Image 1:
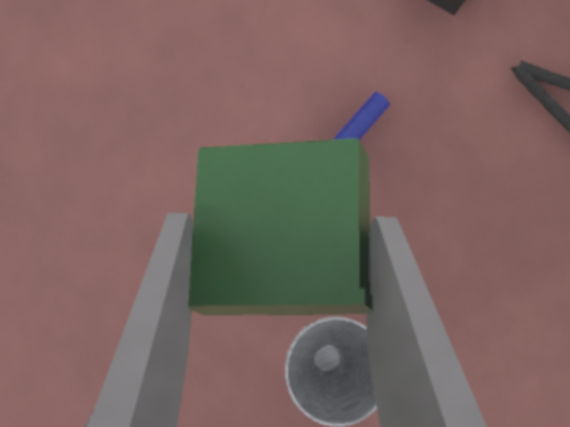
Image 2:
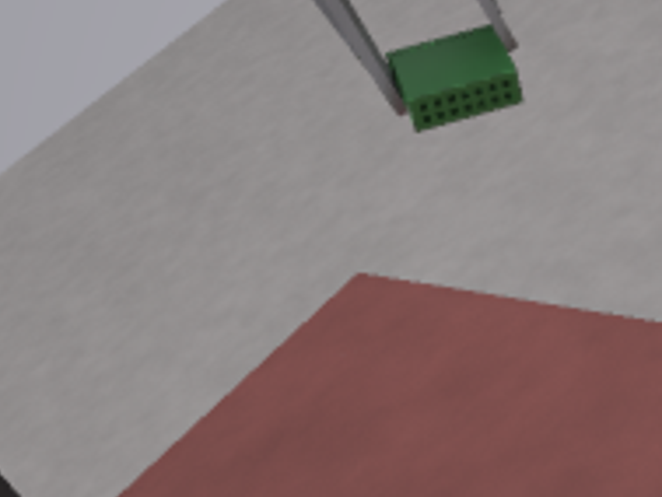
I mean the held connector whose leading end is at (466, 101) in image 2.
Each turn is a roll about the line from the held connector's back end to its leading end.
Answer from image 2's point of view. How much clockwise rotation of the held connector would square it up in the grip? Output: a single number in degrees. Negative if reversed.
-17

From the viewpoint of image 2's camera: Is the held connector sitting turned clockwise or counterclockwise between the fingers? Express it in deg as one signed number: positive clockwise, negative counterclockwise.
17

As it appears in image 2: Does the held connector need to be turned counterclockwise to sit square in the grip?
yes
